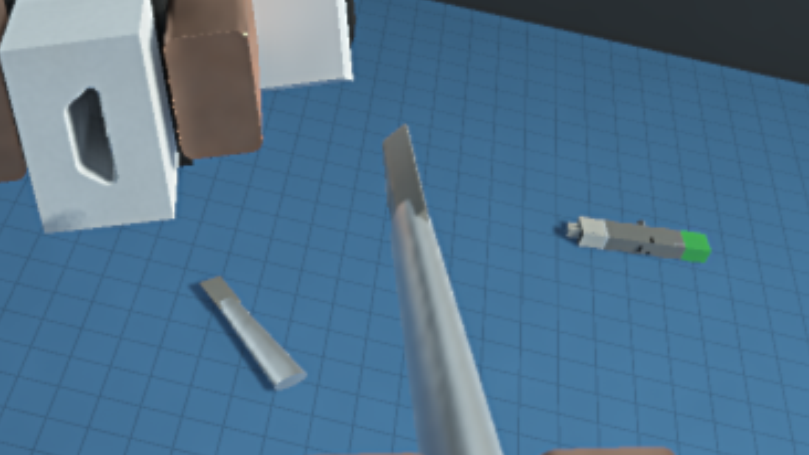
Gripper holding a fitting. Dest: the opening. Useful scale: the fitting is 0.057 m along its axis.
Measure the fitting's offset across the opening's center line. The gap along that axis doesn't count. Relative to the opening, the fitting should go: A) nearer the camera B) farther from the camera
B
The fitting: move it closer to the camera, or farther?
Farther
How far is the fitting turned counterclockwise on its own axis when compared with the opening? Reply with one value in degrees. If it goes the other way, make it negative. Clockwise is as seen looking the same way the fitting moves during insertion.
0
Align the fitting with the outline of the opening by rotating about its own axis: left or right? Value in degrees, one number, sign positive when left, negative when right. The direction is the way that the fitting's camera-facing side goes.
0
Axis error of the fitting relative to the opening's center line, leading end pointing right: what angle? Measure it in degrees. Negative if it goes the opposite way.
0
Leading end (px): (396, 168)
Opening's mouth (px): (89, 138)
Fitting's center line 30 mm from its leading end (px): (439, 369)
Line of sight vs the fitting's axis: 31°
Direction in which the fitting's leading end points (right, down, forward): [0.01, -0.55, 0.84]
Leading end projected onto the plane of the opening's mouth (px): (386, 122)
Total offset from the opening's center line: 3.00 cm
